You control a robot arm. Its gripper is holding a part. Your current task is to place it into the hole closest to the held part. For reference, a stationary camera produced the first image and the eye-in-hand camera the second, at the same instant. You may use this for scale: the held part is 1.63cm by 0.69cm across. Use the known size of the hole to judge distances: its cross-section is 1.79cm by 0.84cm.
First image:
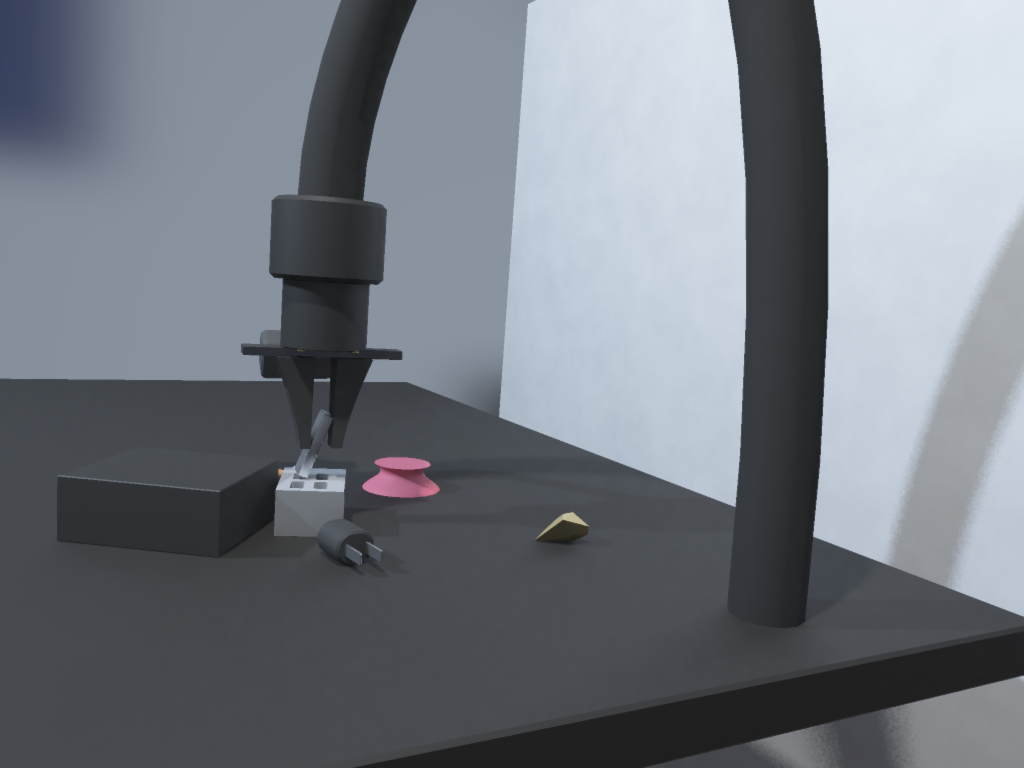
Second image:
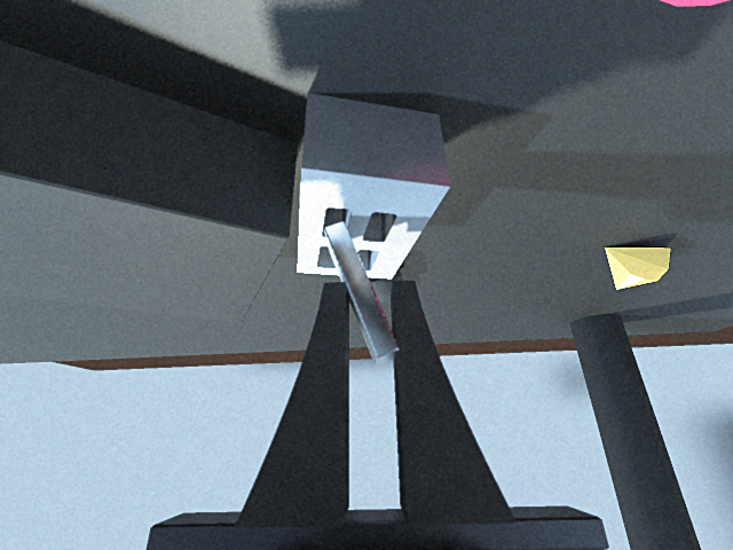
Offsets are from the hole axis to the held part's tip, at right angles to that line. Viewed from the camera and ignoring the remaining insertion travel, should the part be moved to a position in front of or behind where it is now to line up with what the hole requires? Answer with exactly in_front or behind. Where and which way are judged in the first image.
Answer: behind
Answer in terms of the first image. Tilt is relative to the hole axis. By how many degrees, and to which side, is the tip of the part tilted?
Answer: 21° to the left
